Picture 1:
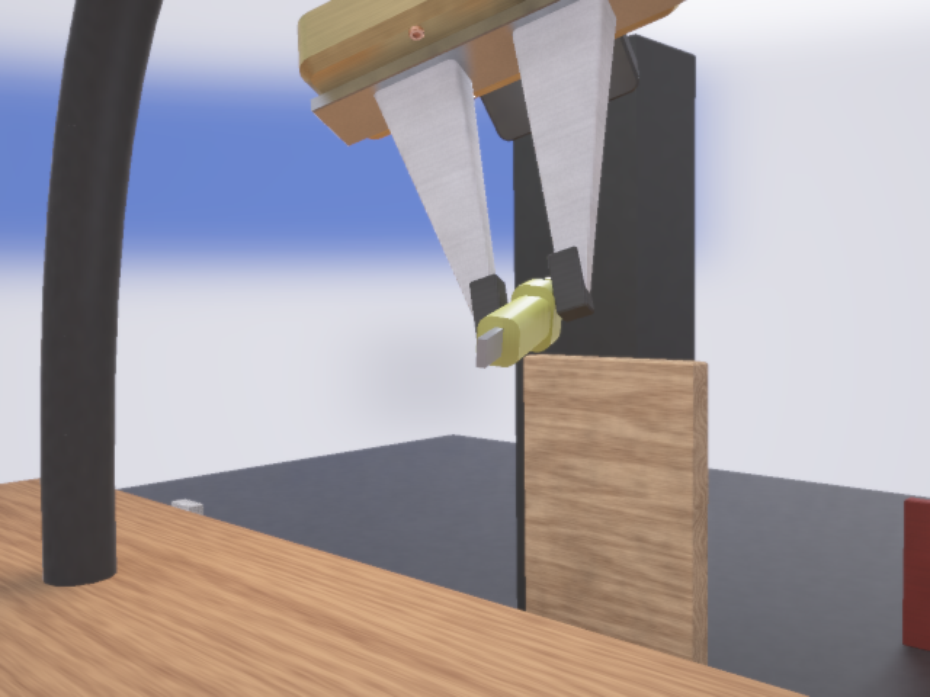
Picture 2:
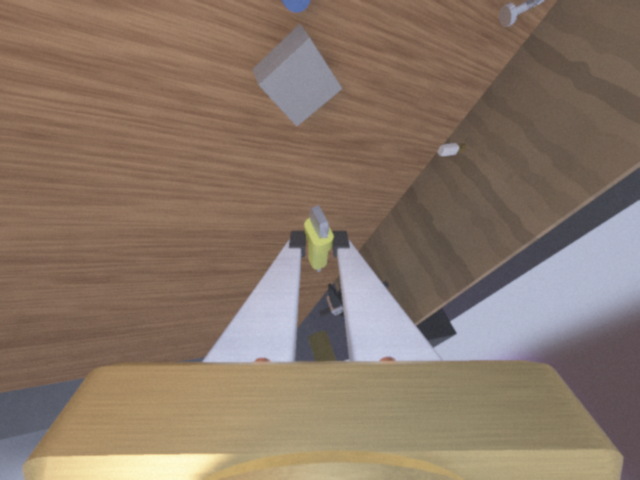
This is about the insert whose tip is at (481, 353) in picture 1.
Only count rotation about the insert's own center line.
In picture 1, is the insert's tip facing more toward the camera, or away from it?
toward

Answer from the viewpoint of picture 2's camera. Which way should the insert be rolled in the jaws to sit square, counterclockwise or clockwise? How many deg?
24° clockwise

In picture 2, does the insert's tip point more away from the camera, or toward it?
away
